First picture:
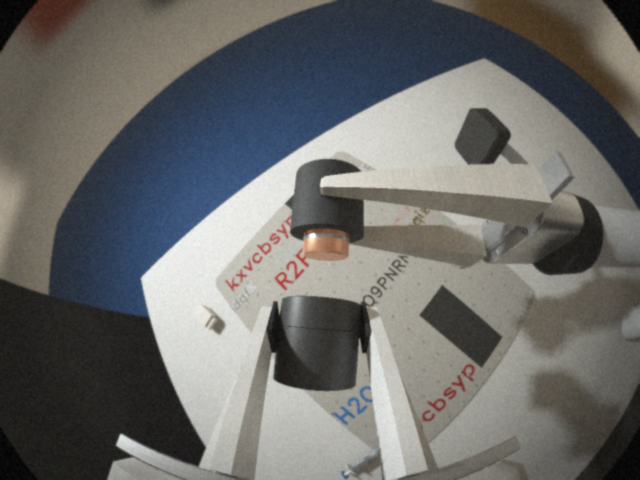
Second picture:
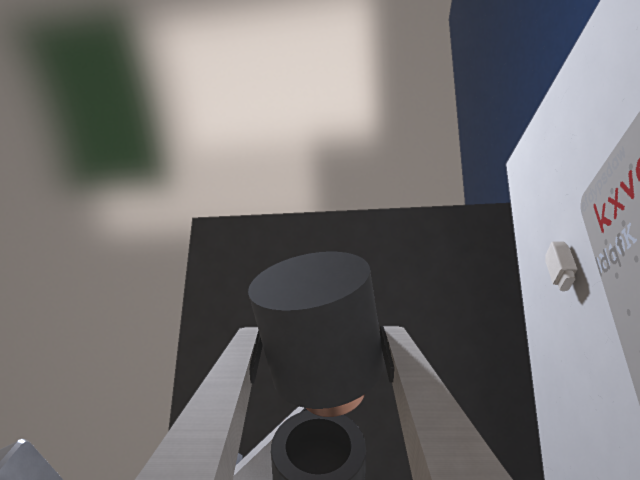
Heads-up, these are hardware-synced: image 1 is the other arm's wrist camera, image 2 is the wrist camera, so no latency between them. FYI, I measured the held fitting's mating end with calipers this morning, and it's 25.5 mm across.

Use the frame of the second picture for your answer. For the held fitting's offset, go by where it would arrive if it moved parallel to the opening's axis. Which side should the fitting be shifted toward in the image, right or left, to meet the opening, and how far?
Left, 6 mm
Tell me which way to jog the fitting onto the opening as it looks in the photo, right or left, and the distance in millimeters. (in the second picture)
Left, 6 millimeters
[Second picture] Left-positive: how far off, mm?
-6 mm
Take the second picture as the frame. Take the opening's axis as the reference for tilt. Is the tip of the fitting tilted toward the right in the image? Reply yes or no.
yes
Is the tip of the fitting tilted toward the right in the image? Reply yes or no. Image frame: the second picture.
yes
